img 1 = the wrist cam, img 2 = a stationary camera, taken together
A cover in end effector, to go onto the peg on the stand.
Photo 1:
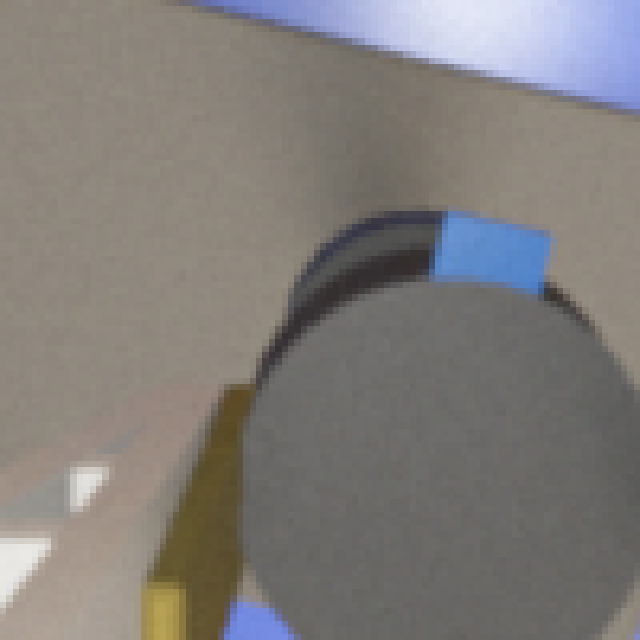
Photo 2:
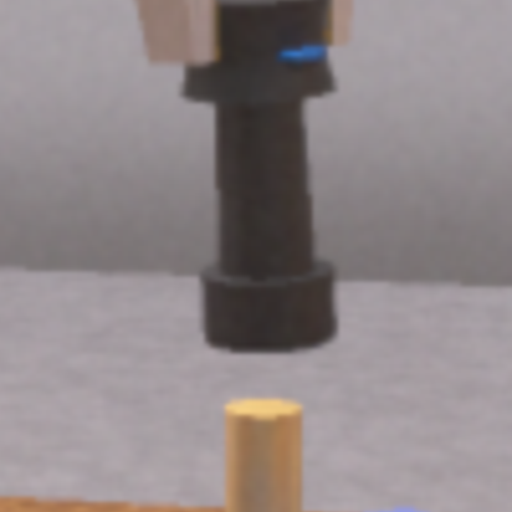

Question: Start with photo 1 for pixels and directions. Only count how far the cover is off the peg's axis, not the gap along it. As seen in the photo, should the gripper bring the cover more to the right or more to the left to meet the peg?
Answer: It should bring it more to the left.

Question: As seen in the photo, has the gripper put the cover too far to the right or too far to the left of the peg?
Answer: It has put it too far to the right.

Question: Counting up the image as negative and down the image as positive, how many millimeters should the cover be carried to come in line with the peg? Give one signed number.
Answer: +5 mm

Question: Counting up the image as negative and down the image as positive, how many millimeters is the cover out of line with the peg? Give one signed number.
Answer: -5 mm

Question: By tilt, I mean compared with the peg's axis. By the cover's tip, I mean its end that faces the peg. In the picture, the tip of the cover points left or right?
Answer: left
